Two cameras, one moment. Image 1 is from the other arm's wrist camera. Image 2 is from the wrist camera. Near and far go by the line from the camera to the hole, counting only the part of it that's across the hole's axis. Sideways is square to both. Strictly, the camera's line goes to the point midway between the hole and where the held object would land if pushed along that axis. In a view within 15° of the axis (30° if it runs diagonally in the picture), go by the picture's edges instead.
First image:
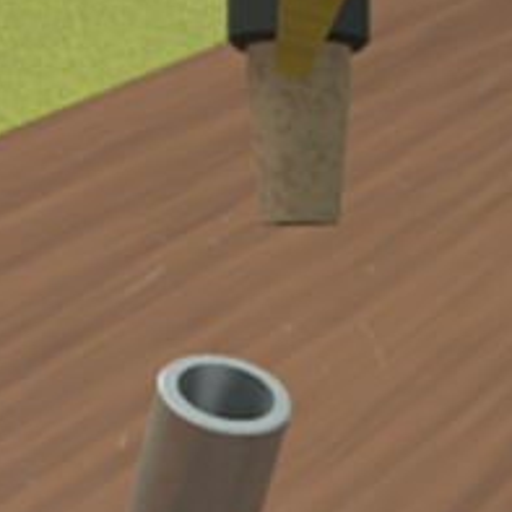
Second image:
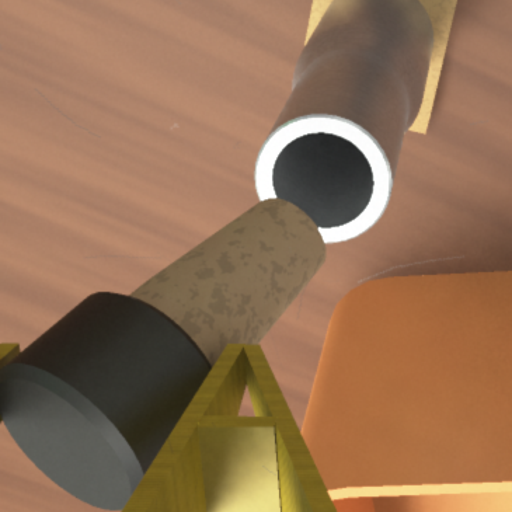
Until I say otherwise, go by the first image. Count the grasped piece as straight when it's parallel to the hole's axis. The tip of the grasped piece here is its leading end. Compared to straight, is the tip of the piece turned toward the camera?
Yes
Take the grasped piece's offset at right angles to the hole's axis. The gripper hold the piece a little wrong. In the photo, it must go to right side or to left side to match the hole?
Left side
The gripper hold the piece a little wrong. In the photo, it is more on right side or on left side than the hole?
Right side
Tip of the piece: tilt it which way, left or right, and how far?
15.6° to the left
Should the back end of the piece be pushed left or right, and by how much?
Right, 15.6°
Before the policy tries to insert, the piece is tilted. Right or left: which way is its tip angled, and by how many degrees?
Right, 15.6 degrees
